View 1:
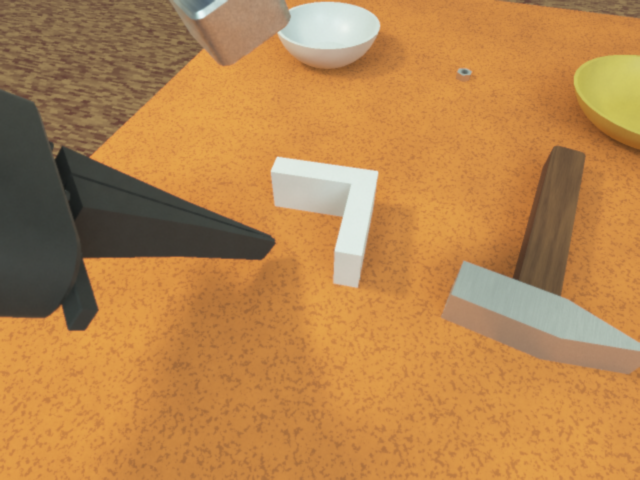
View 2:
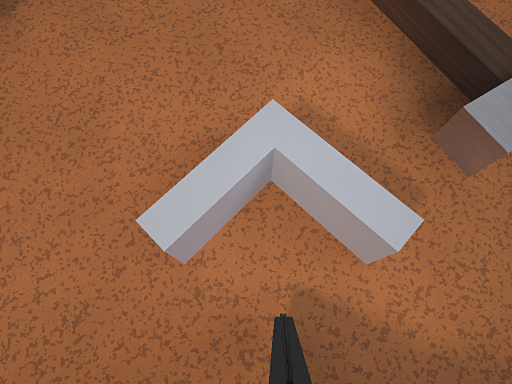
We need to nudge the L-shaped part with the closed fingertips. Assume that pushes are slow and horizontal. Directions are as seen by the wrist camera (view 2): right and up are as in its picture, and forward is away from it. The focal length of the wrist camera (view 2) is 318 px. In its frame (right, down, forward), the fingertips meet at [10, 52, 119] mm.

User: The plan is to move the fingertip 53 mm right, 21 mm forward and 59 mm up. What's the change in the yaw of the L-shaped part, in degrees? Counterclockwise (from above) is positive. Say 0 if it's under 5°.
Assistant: 40

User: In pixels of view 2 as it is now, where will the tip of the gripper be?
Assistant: [398, 175]

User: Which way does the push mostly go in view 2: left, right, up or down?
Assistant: up

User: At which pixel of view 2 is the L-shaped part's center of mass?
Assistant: [275, 190]

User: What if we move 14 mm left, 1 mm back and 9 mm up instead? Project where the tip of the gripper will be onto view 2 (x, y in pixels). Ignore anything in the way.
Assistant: [245, 305]

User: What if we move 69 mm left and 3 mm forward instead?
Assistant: [102, 325]
